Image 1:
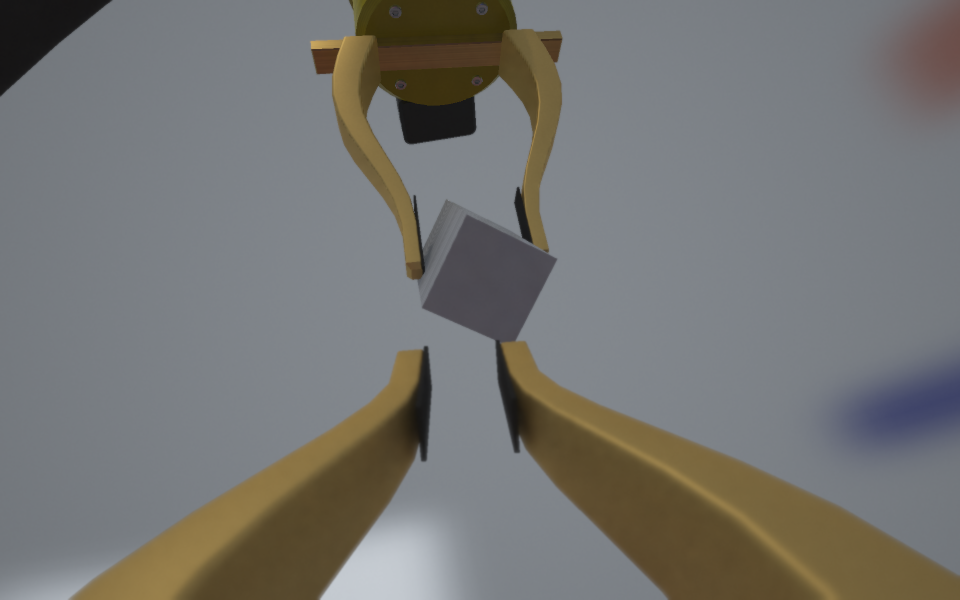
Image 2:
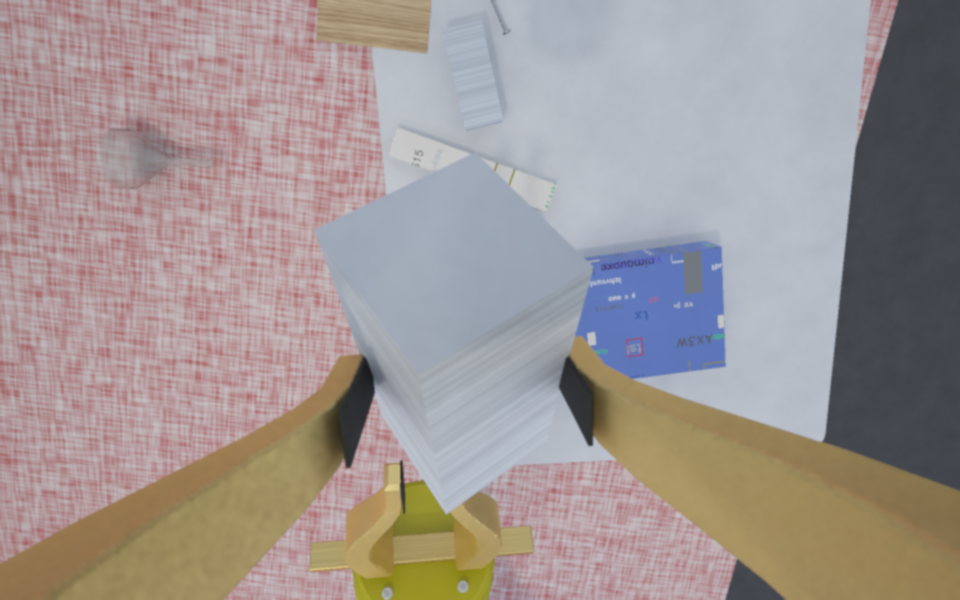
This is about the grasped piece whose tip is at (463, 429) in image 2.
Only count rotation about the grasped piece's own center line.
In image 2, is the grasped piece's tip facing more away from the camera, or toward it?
Away

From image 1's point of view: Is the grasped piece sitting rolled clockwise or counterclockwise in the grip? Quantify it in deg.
Clockwise, 30°
